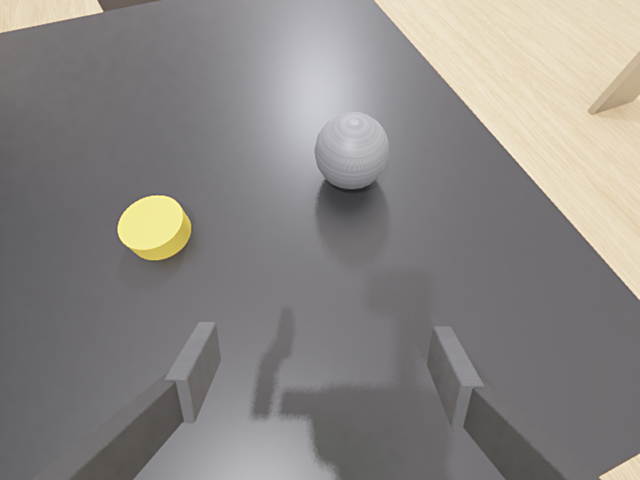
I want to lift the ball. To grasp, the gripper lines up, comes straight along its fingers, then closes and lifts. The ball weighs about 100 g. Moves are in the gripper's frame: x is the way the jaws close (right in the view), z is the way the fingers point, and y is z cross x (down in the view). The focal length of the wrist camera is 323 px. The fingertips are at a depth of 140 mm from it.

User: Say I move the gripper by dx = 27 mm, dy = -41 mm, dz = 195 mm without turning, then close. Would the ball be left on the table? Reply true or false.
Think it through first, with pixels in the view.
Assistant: Open fingertips: [306, 169] and [403, 170]
Their height above the table: 21 mm
Way in: clear.
The fingers overlap it by 32 mm from their tips.
Width at the pads: 65 mm
Once gripped, the pads press on it about 10° from head-on.
Weight: about 100 g
Center of mass: [351, 151]
The pads can hold that.
Answer: false
